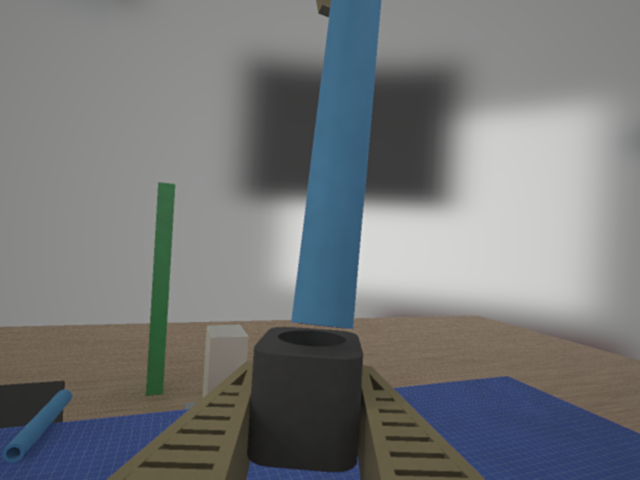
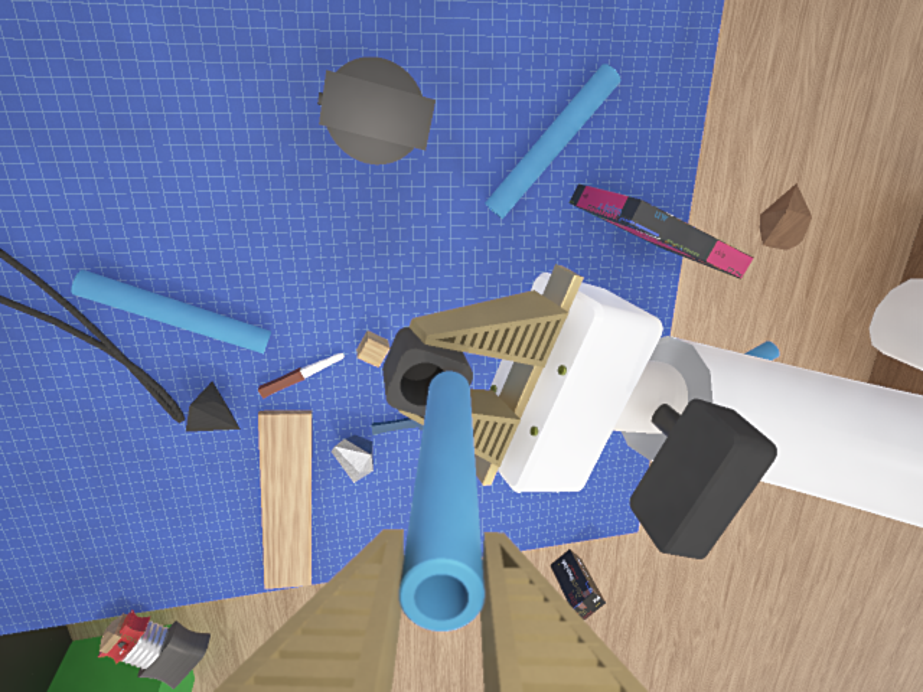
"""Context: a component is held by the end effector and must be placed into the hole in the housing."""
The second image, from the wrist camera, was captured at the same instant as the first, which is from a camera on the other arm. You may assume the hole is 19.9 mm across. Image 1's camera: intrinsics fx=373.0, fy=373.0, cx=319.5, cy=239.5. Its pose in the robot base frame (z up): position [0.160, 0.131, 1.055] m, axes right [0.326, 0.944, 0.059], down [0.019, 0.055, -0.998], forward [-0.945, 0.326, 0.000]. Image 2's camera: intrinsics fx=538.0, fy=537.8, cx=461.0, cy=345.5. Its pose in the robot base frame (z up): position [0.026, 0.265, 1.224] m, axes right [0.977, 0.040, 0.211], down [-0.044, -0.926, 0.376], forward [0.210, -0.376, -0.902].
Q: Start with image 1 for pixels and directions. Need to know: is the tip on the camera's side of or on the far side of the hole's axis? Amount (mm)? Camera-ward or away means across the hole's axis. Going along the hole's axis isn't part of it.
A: 9.3 mm to the camera's side
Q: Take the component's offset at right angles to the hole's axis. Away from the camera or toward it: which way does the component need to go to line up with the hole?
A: away
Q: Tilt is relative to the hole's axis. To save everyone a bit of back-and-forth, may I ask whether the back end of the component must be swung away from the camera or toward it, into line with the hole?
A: Toward
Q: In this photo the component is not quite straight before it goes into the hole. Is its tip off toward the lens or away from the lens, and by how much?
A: Toward the lens, 12°
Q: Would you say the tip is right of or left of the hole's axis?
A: right
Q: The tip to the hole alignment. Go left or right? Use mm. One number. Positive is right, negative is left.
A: -2.6
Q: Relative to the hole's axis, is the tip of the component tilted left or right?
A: left
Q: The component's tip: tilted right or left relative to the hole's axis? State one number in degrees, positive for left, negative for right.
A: 3
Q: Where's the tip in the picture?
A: (321, 325)
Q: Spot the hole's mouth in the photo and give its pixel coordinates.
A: (311, 337)
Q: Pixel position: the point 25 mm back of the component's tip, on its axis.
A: (331, 235)
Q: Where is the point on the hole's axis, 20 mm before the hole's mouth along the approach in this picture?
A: (316, 269)
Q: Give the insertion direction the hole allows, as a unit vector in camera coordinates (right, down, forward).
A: [-0.06, 1.00, -0.03]
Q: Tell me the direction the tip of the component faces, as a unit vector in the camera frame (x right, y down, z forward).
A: [-0.11, 0.97, -0.24]
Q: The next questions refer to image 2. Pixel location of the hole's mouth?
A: (424, 384)
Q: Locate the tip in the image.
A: (449, 390)
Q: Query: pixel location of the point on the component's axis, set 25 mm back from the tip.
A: (448, 414)
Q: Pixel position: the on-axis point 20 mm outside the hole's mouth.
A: (430, 407)
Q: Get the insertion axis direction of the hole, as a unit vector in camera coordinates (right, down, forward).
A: [-0.18, -0.37, 0.91]
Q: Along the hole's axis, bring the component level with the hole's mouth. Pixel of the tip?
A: (447, 385)
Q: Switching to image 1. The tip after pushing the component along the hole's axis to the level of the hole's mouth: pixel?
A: (320, 346)
